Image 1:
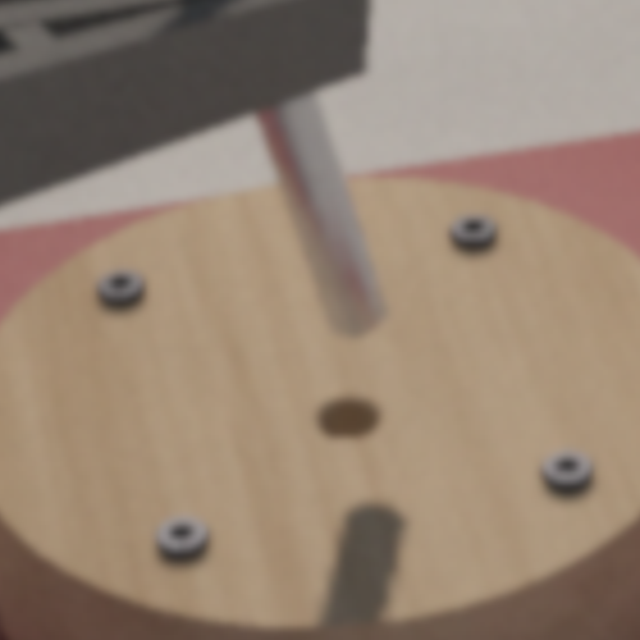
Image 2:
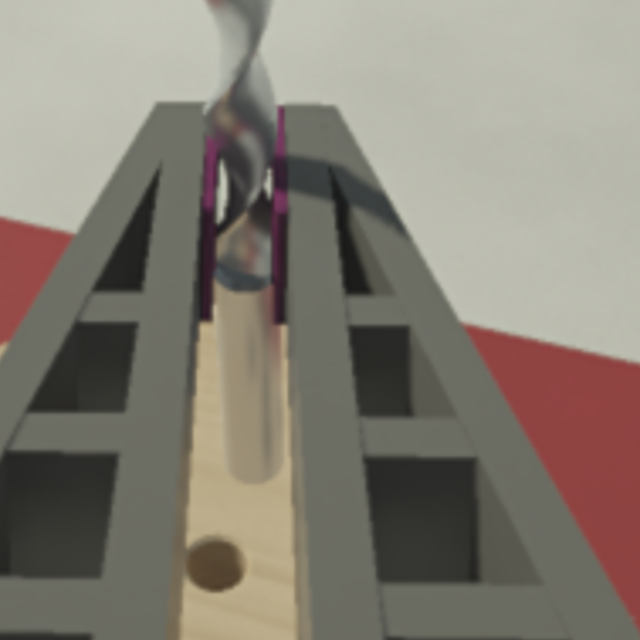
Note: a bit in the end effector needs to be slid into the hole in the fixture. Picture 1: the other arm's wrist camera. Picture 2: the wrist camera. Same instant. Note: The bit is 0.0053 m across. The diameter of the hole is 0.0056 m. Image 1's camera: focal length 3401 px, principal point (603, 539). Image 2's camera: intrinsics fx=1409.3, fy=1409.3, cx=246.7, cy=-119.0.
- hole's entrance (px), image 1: (348, 417)
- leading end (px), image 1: (359, 320)
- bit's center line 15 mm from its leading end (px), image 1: (312, 183)
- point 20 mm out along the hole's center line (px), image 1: (331, 226)
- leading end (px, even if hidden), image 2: (254, 460)
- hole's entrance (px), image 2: (216, 562)
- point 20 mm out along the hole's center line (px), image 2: (213, 393)
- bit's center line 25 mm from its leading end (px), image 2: (246, 272)
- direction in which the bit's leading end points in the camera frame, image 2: [0.03, 0.81, 0.58]
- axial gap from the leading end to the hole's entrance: 12 mm
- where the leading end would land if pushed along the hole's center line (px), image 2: (254, 562)
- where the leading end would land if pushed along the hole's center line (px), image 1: (368, 437)

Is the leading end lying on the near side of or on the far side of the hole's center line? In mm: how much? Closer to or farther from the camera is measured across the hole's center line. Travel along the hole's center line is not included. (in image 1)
near side, 3 mm

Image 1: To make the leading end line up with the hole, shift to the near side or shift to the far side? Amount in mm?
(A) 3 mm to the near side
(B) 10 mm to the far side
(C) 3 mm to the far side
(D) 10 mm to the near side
C

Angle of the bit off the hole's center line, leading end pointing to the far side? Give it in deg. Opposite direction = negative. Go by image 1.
+4

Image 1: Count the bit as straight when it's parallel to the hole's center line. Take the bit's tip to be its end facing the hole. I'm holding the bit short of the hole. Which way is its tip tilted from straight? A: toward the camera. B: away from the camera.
B

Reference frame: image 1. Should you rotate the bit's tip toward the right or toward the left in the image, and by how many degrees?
Toward the left, 11°

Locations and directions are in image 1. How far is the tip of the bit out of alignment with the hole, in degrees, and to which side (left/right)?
11 degrees, right
